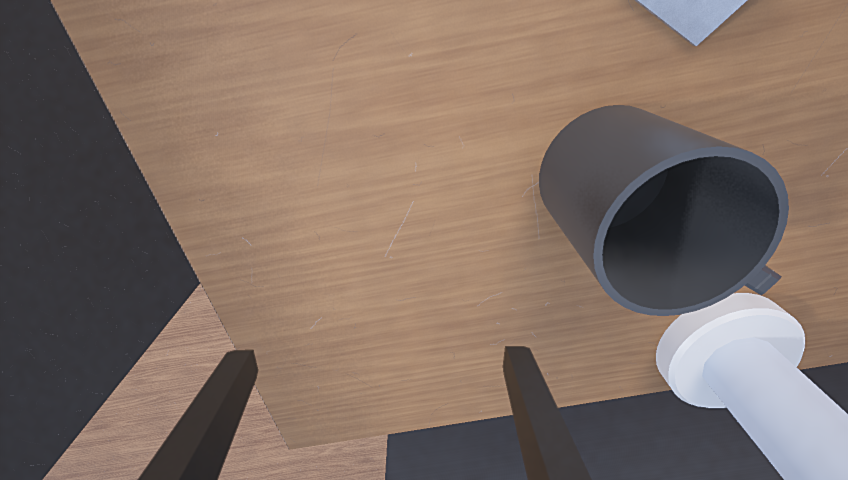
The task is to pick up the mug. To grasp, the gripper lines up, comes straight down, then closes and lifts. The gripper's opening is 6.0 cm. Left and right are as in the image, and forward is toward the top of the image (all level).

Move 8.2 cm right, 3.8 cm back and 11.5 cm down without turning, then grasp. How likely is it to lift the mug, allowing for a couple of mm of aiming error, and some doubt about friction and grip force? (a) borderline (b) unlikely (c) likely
b

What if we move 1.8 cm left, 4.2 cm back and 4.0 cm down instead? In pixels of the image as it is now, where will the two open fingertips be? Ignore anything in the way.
[262, 369] and [424, 366]

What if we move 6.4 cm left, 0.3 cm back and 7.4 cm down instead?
[156, 235] and [308, 234]

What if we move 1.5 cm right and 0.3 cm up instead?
[316, 369] and [569, 365]

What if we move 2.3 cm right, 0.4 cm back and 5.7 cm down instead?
[373, 256] and [536, 255]
